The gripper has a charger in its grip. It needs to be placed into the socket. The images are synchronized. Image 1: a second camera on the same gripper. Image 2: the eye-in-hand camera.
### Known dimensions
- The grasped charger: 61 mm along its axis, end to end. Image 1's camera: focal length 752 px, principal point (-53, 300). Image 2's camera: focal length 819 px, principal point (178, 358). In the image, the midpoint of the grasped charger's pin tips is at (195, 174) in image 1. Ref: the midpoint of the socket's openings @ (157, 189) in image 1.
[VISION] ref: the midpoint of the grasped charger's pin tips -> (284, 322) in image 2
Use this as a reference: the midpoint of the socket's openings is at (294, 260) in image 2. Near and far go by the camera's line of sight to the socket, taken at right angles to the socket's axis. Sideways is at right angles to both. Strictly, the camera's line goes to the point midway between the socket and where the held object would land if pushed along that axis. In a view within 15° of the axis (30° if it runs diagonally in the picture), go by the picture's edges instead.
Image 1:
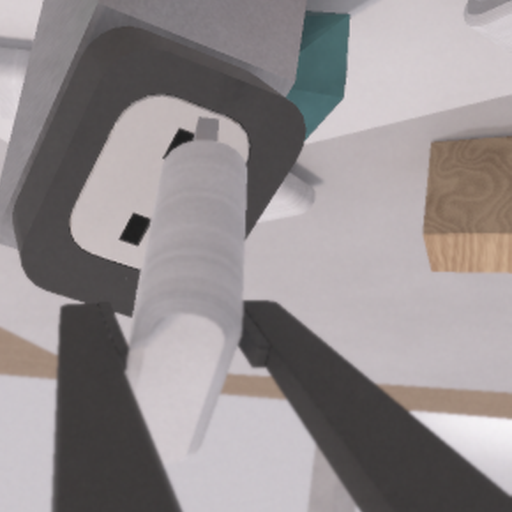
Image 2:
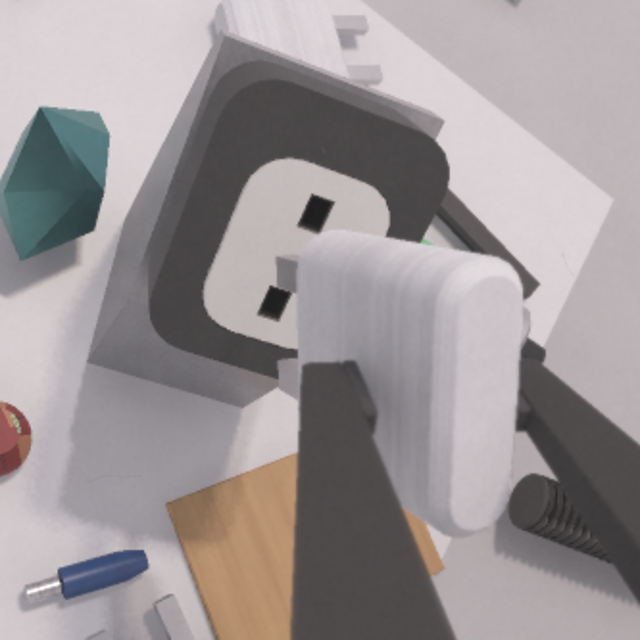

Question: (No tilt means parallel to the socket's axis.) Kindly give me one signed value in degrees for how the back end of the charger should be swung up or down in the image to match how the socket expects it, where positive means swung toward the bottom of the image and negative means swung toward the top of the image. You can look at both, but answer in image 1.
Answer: -13°
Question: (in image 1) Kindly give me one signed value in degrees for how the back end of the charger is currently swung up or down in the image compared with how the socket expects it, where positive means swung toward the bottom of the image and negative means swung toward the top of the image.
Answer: +13°
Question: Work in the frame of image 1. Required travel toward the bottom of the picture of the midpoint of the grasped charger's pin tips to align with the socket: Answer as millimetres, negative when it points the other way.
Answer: +9
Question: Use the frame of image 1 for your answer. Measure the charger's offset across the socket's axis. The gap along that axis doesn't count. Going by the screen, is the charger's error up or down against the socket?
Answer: The error is up on the screen.
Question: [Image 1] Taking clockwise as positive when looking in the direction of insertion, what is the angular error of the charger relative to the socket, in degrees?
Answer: -20°
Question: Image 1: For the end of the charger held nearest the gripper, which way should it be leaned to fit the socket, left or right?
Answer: right
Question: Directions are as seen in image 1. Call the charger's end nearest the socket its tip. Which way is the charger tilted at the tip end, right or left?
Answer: Right
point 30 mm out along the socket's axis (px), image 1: (196, 249)
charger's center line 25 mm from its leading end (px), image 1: (186, 250)
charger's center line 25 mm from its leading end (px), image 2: (348, 349)
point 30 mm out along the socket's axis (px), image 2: (320, 321)
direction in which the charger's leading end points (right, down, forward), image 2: [-0.34, -0.24, 0.91]
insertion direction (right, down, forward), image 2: [-0.04, -0.48, 0.87]
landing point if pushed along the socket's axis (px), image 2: (276, 297)
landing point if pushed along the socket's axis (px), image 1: (178, 153)
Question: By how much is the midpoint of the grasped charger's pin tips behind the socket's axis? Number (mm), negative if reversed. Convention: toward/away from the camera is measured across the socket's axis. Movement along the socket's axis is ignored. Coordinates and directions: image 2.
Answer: +7
